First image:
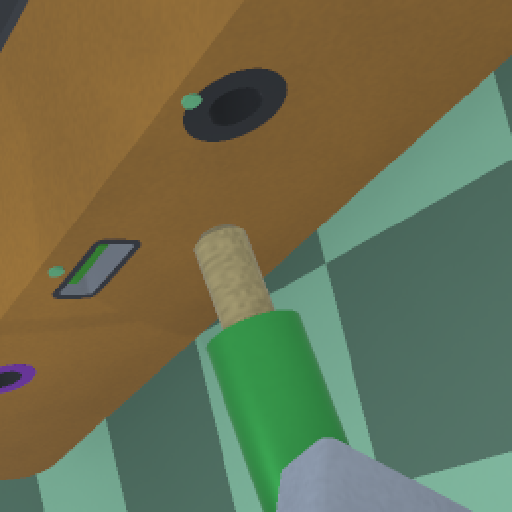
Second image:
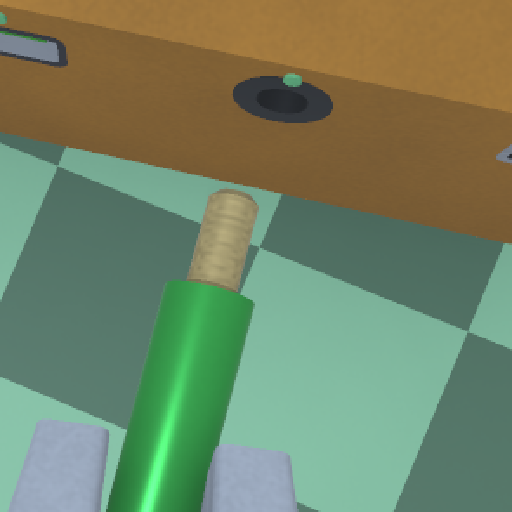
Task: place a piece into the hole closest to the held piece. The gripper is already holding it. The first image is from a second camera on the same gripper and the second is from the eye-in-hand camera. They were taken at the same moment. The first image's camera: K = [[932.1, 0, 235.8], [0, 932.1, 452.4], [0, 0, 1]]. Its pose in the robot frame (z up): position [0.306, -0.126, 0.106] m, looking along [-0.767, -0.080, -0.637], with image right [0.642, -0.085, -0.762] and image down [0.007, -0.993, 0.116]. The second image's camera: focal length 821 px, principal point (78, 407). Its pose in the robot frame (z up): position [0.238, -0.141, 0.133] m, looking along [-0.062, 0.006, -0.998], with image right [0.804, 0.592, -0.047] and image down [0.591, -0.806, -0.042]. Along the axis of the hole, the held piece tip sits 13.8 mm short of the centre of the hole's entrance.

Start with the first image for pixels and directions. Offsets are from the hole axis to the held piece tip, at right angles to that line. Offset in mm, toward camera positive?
2.2 mm
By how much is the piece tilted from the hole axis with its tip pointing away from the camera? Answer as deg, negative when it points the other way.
-1
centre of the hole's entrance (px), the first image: (235, 106)
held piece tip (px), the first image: (217, 234)
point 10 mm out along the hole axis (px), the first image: (267, 187)
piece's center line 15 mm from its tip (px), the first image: (266, 370)
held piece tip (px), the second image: (235, 195)
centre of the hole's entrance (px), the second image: (282, 100)
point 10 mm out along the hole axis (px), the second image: (262, 185)
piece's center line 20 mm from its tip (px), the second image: (188, 376)
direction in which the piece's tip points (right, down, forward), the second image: [0.25, -0.97, 0.02]
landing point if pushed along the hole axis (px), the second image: (264, 71)
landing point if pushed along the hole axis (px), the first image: (174, 119)
